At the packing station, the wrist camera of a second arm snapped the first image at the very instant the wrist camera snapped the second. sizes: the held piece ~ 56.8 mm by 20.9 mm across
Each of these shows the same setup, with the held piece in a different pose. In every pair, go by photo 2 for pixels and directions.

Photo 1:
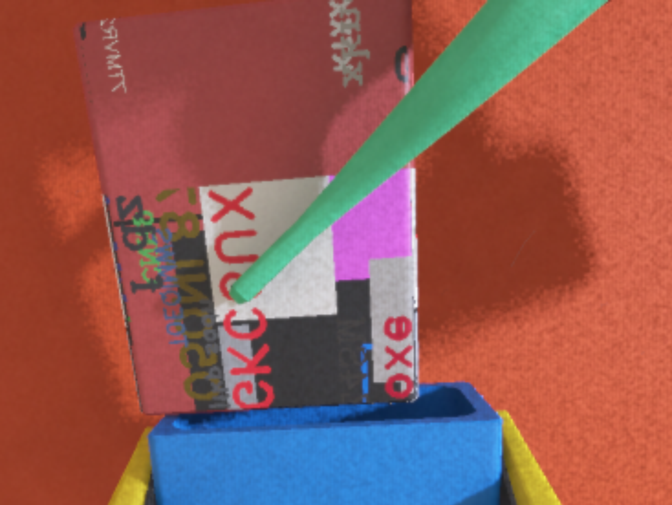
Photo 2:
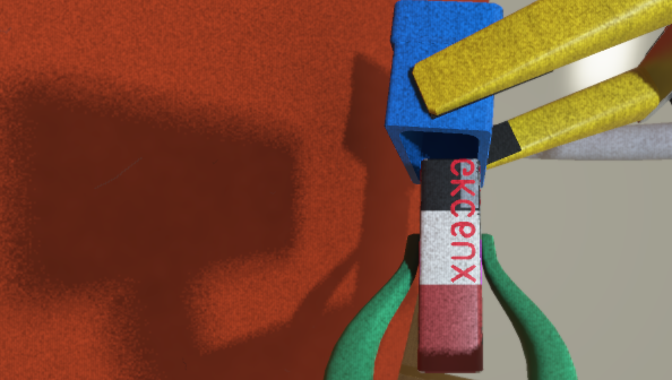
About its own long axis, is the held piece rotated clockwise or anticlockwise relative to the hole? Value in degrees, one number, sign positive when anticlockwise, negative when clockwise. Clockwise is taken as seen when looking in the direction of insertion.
-2
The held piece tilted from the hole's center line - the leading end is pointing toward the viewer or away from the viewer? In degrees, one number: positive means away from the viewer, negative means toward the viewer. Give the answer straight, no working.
-1
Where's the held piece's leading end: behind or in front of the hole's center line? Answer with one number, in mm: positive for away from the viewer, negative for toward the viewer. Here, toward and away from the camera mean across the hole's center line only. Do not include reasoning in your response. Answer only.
8.4

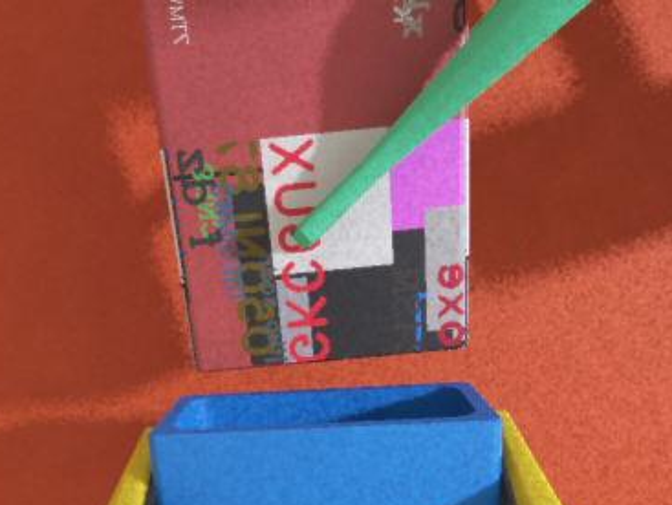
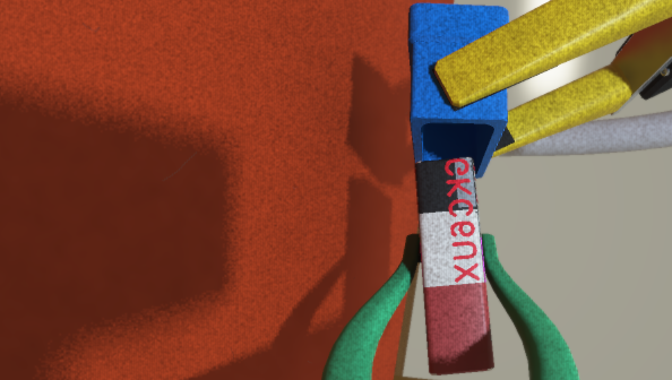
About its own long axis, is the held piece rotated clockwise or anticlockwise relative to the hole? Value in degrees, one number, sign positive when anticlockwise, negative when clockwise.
3
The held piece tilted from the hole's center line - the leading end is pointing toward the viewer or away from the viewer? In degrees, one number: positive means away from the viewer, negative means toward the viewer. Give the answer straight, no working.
-2
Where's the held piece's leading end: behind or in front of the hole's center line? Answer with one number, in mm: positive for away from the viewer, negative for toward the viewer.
-2.0

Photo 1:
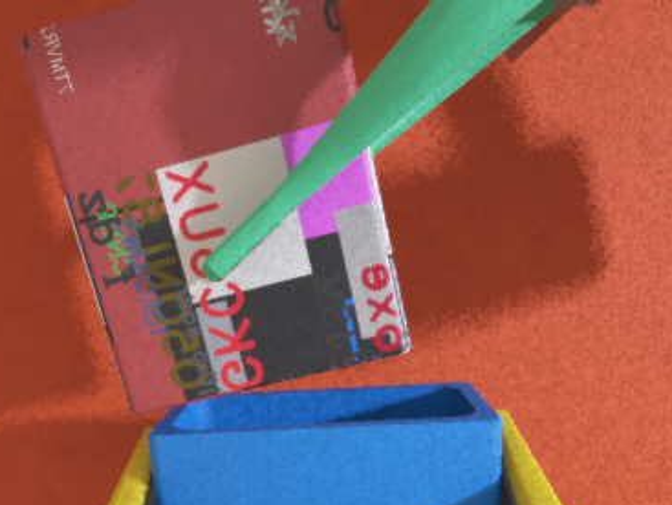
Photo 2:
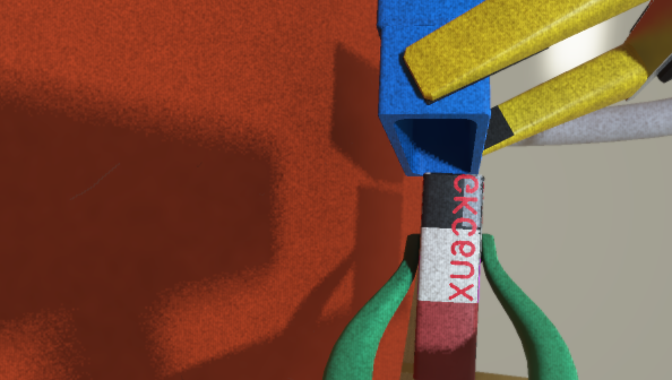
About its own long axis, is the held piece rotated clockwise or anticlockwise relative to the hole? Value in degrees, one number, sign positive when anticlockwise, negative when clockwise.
-1
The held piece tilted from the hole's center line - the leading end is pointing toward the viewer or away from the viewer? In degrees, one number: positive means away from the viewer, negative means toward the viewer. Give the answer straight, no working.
-11
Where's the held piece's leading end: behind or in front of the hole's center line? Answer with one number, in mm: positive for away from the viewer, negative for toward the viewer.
9.8

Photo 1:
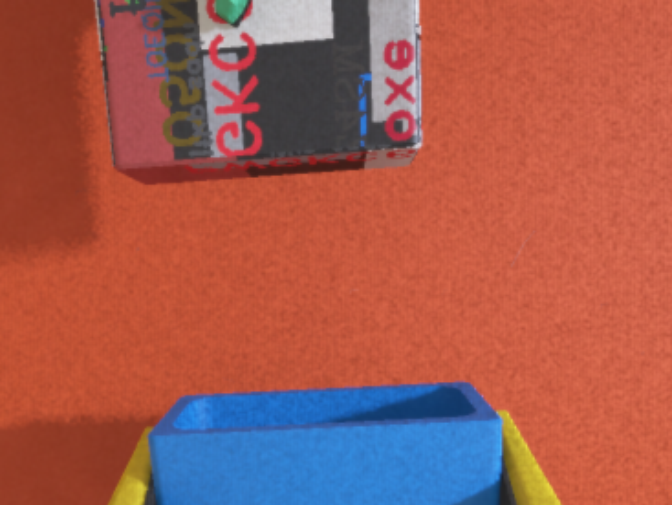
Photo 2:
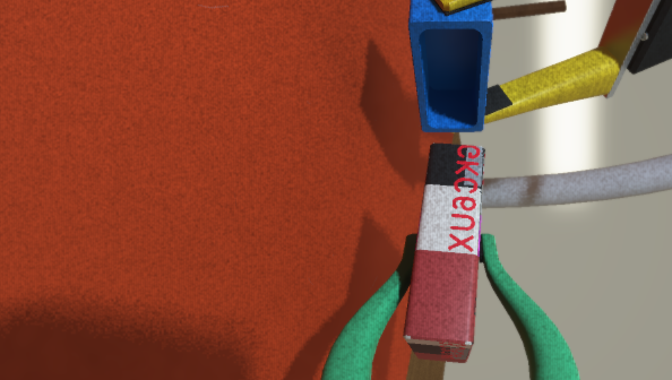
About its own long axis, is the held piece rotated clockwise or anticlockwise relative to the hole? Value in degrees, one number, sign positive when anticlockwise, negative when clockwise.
-1
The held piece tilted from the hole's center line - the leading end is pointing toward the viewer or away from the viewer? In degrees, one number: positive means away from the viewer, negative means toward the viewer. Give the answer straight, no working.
0
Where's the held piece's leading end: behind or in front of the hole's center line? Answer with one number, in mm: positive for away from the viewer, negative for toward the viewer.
7.8
